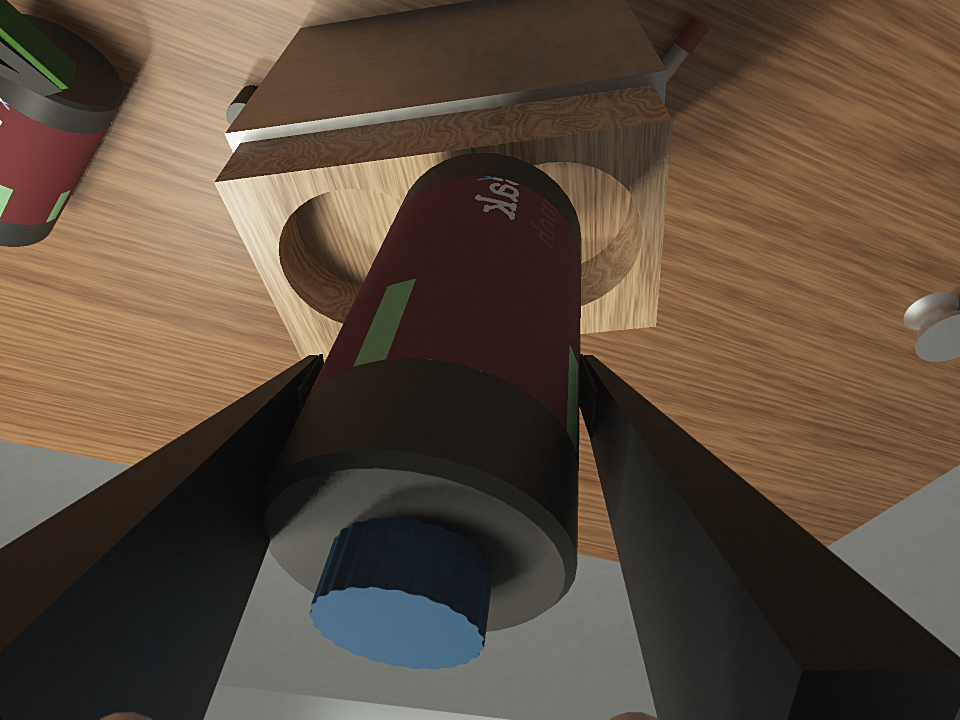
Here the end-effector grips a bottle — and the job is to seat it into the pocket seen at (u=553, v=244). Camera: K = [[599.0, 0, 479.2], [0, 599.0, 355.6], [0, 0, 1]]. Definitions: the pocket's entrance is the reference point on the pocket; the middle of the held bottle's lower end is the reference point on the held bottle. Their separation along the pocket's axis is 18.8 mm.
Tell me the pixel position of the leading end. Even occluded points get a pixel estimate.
[488, 239]

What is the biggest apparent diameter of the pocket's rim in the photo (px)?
178 px

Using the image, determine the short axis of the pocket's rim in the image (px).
147 px

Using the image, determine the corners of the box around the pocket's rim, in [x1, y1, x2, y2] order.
[465, 162, 642, 311]

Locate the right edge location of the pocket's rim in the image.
[642, 236]

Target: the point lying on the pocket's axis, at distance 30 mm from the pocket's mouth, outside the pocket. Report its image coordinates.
[560, 298]

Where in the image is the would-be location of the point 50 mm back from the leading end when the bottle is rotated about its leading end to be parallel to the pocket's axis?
[488, 349]

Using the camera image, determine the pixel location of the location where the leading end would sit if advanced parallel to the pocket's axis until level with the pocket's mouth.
[488, 207]

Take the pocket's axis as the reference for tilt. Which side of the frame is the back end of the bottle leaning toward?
Left

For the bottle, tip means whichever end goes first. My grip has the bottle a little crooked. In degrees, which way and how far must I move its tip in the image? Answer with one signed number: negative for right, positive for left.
7°

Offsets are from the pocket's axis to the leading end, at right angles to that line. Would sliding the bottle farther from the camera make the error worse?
No

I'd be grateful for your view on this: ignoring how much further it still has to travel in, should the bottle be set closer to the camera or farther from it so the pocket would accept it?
farther

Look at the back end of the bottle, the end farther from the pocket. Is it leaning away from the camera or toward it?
Toward it

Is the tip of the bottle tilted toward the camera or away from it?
away
